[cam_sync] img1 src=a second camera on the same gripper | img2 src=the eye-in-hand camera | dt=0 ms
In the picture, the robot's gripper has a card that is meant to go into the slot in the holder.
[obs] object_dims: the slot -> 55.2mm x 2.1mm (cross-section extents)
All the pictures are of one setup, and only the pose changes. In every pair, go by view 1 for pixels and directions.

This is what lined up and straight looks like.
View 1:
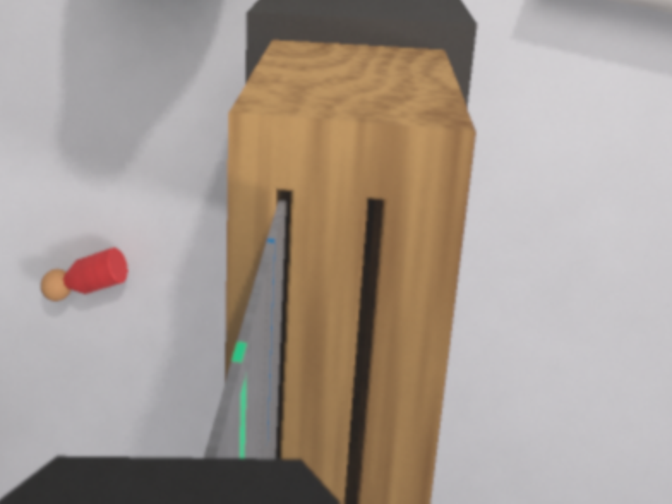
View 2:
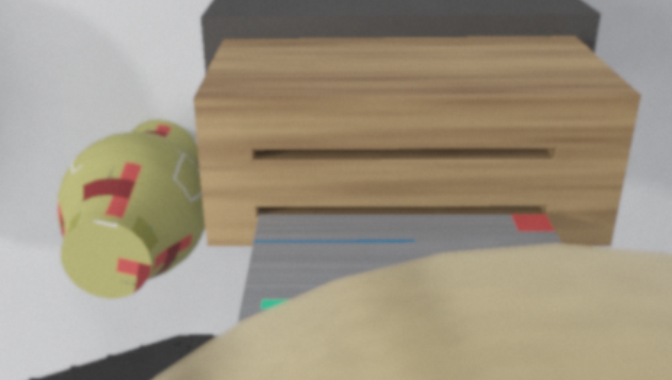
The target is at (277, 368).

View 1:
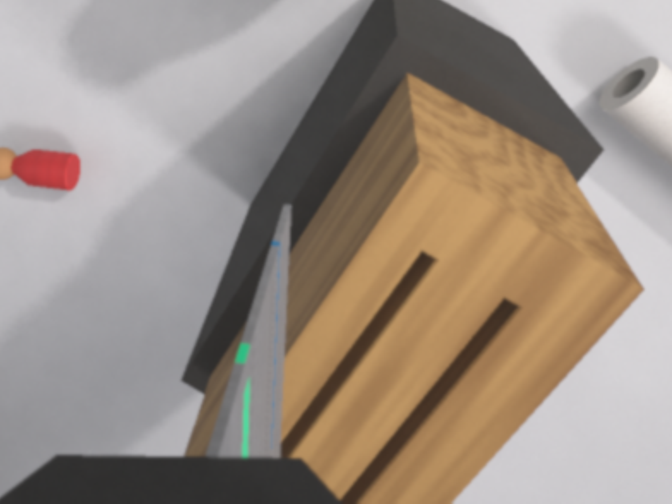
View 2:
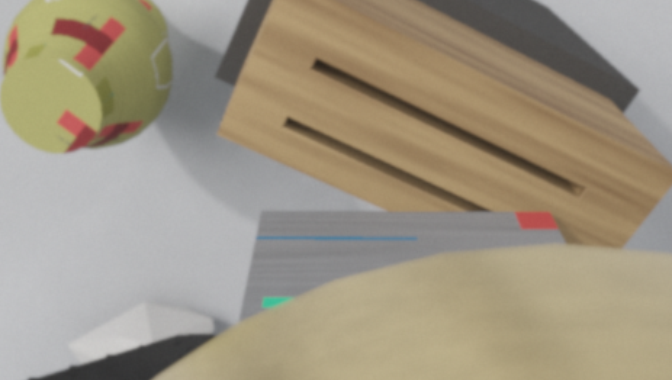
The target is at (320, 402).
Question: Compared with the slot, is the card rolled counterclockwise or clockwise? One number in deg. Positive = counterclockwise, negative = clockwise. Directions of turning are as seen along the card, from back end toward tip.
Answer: 27

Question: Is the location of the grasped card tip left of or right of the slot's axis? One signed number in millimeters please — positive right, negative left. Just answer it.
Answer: -5.9

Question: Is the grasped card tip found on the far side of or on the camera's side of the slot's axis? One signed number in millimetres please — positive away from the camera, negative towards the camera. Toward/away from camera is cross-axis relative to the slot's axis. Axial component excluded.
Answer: -2.4
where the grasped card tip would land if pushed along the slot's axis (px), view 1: (280, 379)
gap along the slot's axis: 0.3 mm

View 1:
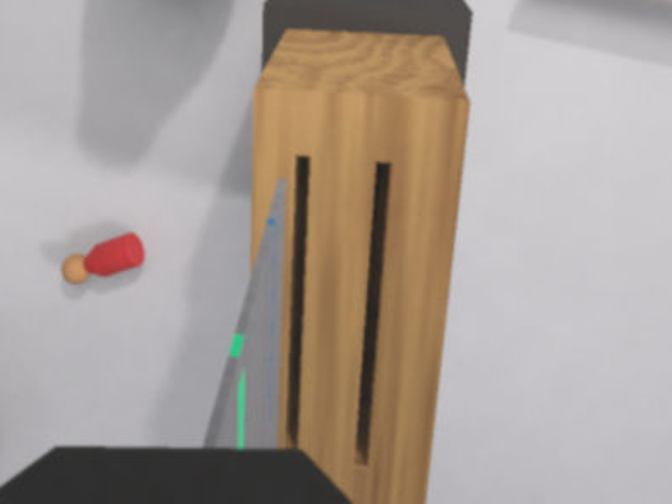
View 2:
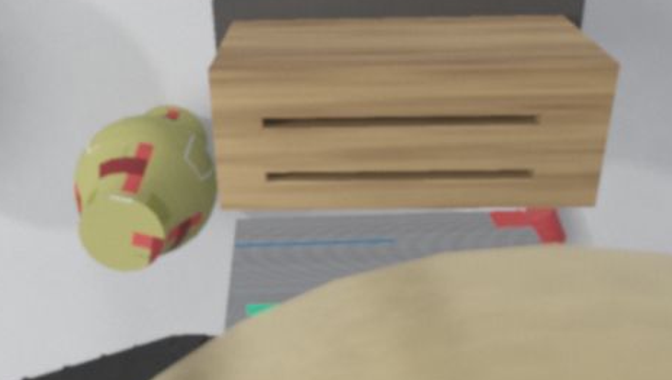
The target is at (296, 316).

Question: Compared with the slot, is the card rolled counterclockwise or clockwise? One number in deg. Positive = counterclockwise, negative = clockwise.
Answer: 0

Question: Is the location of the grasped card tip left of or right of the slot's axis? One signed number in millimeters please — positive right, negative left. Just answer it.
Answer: -1.8

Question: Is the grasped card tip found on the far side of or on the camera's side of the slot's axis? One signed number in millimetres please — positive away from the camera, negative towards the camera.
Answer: -4.7
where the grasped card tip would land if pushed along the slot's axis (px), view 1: (290, 289)
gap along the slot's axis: 15.7 mm

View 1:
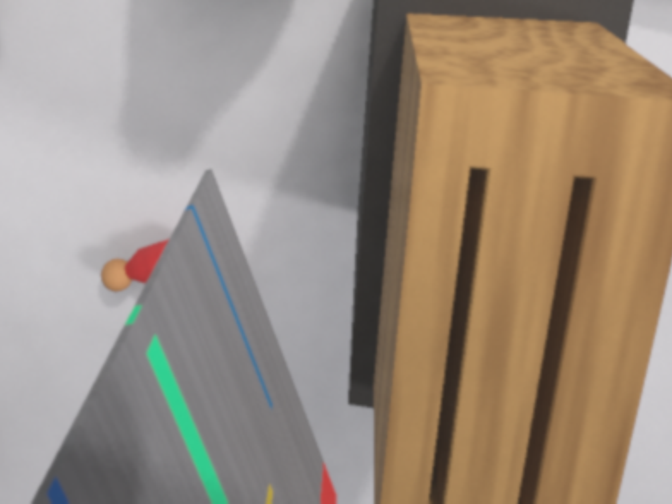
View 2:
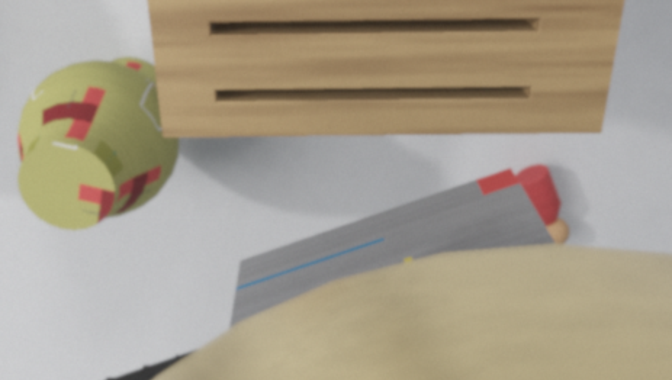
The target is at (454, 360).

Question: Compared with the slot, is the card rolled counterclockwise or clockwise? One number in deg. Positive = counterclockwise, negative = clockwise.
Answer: 20

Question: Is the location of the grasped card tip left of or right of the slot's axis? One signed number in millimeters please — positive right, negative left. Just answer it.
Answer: -23.6
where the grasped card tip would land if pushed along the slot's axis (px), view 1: (276, 337)
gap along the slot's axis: 1.0 mm

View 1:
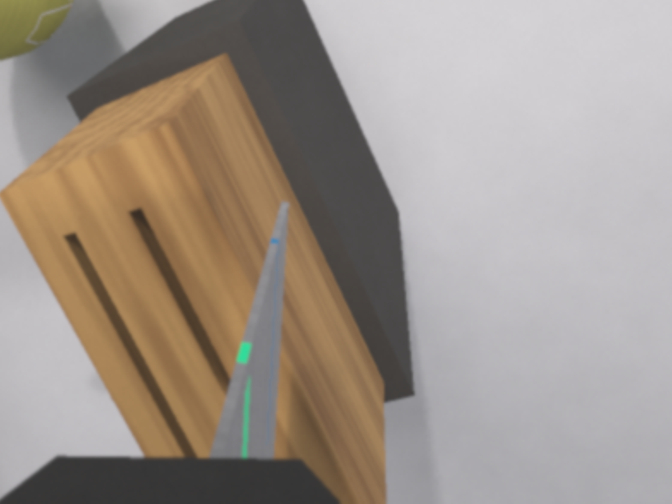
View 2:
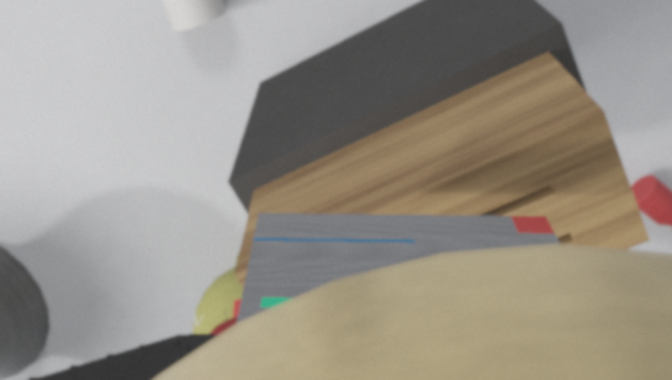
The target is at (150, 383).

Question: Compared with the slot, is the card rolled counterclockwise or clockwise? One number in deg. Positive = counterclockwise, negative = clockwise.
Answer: -27

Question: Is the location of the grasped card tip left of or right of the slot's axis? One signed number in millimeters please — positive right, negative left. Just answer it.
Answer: 17.3

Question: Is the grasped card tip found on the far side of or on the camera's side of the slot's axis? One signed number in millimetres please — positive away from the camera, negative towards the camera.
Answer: -15.0
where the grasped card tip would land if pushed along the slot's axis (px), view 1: (281, 346)
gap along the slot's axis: 6.8 mm

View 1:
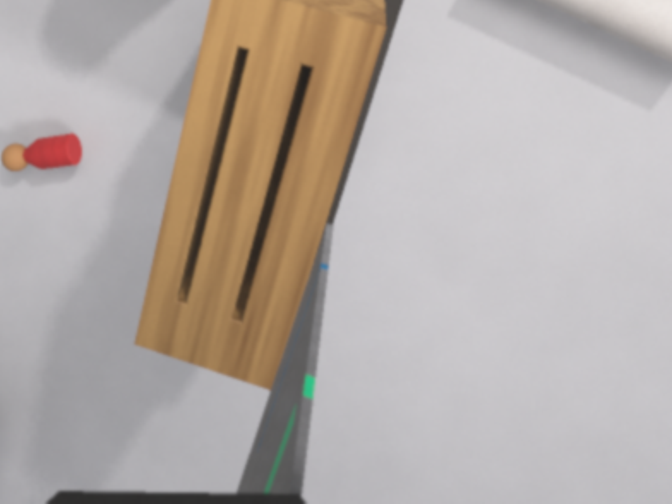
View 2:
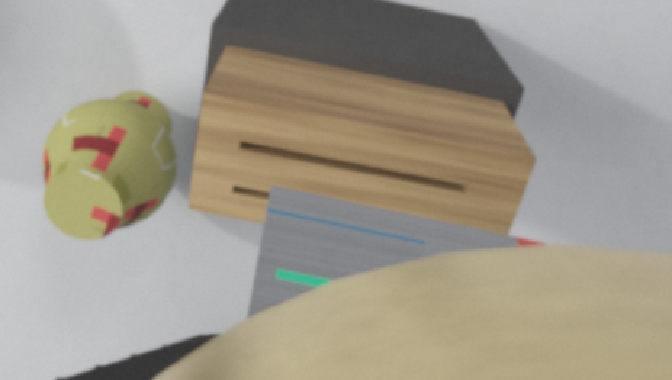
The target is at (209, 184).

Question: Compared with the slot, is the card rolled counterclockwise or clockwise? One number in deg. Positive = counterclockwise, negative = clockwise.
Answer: -1

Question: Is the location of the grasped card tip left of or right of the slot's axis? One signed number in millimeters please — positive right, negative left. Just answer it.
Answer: 20.6

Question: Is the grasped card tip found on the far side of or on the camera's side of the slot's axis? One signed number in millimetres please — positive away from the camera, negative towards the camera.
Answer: 6.9
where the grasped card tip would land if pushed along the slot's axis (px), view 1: (301, 251)
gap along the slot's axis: 37.8 mm
